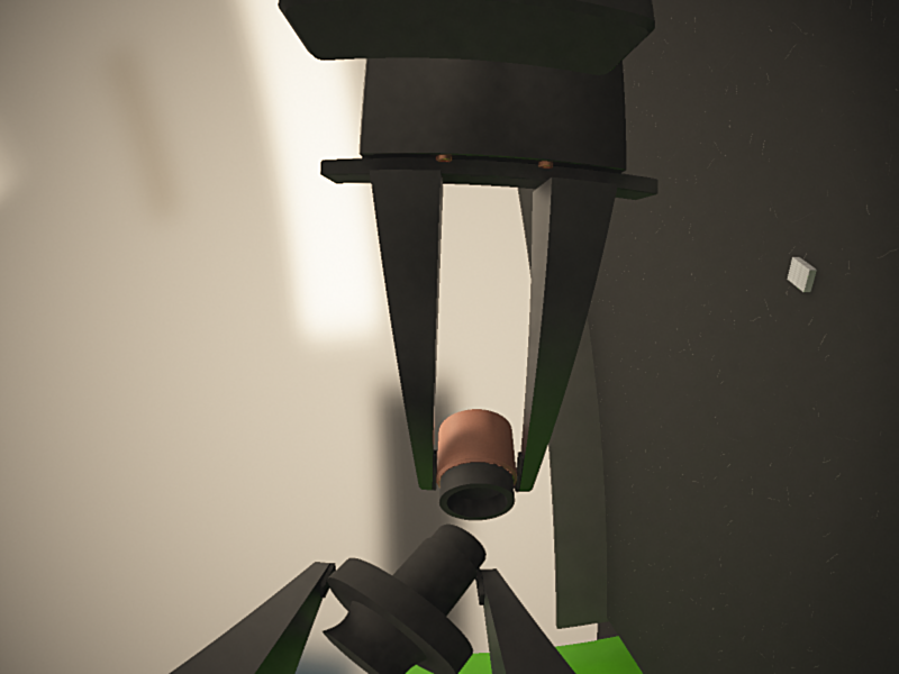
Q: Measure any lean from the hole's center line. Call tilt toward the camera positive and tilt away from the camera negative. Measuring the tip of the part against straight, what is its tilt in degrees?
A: -7°
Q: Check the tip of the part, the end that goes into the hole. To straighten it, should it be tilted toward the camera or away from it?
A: Toward the camera
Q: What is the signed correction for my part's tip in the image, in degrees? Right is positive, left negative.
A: -33°
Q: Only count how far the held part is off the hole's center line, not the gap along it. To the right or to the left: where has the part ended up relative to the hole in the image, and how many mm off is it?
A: To the left, 5.3 mm
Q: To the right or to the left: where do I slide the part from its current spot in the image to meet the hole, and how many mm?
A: To the right, 5.3 mm
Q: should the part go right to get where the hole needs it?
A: yes
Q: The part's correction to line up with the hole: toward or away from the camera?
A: Away
